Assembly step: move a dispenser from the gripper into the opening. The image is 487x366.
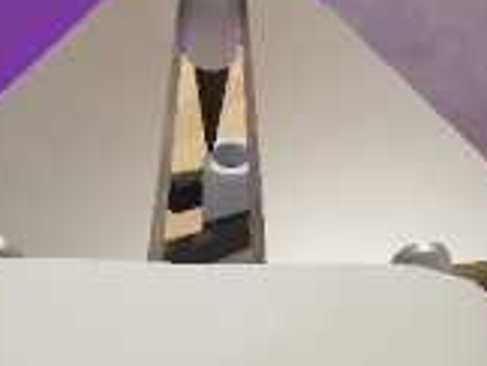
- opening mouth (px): [231, 155]
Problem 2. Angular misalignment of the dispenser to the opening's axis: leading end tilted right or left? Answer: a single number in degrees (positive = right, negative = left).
0
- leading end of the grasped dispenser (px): [210, 150]
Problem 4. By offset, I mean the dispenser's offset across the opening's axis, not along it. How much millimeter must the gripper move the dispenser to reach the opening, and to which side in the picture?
5 mm to the right
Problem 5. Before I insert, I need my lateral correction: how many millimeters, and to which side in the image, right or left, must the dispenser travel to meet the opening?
5 mm, right
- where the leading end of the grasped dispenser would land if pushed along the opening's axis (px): [210, 151]
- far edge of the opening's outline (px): [231, 142]
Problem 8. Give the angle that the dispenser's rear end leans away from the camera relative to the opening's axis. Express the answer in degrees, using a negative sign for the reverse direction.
-10
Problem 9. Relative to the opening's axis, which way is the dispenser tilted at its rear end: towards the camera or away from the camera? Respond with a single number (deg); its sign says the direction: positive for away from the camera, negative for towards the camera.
-10
